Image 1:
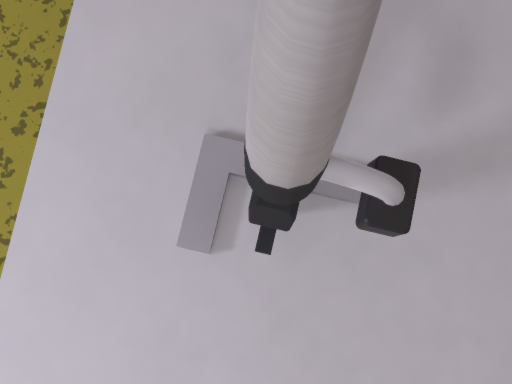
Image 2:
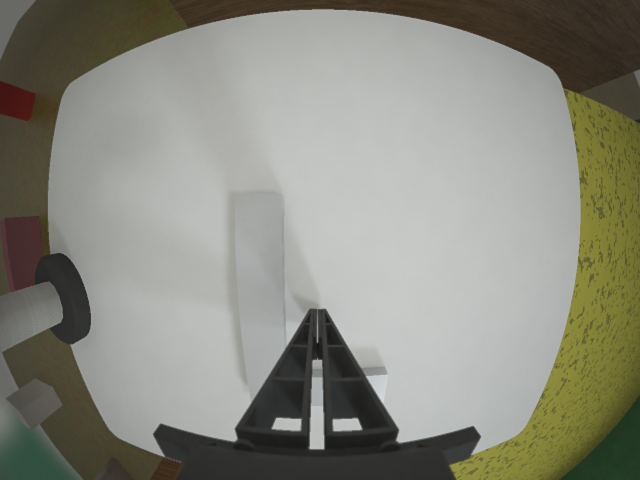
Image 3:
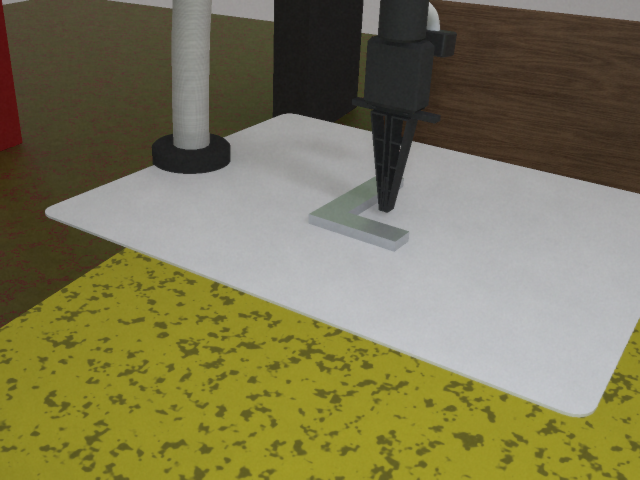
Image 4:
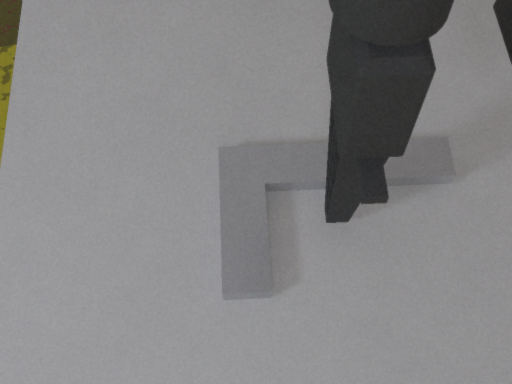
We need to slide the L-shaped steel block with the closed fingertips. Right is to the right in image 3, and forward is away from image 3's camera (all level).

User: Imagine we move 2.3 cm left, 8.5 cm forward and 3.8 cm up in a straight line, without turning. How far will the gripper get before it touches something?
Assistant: All the way
